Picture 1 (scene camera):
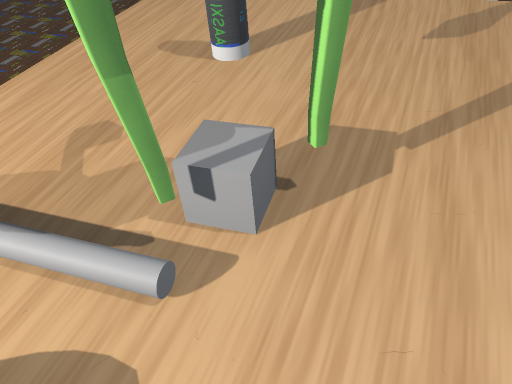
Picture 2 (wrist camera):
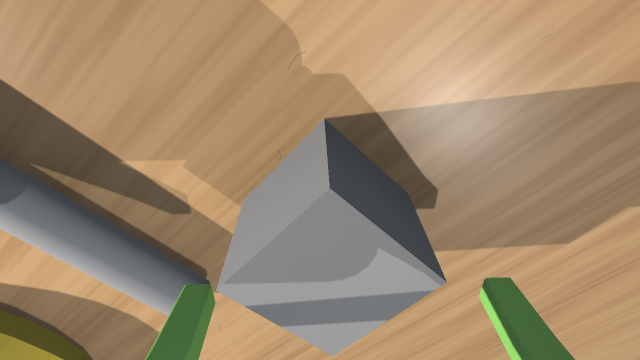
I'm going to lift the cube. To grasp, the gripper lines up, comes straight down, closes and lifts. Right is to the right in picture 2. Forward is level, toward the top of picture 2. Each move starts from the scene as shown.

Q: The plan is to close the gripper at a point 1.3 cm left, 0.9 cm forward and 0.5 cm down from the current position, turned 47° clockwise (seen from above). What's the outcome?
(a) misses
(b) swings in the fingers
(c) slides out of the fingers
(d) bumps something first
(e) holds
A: e

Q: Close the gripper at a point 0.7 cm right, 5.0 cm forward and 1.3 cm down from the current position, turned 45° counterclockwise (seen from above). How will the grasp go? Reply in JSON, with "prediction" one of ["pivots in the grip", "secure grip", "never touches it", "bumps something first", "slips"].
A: {"prediction": "bumps something first"}

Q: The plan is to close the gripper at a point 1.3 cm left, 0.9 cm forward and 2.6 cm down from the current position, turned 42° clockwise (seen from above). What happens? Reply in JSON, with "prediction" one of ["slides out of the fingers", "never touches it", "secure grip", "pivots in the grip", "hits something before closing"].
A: {"prediction": "secure grip"}

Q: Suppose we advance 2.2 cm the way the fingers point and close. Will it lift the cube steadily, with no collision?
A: No

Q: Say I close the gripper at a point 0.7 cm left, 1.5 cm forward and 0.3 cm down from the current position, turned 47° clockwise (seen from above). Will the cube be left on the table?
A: No

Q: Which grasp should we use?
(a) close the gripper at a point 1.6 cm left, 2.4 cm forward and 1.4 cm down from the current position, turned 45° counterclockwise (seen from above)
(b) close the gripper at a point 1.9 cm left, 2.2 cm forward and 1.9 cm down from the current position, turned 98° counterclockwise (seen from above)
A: (a)

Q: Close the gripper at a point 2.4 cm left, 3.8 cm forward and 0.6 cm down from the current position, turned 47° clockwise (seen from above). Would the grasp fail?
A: Yes

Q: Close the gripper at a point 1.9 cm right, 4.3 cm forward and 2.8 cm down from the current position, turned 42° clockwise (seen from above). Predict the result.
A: The fingers miss it, and close on air.

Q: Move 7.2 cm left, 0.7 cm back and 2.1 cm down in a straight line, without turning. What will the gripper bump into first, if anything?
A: The cube

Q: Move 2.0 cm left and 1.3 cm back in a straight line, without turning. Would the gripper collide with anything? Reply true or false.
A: false

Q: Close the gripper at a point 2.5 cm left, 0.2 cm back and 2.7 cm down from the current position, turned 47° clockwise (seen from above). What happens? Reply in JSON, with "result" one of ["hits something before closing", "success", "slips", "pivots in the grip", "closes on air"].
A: {"result": "success"}

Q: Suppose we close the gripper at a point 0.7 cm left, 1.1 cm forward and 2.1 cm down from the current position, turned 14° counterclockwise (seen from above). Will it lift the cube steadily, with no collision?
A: Yes.
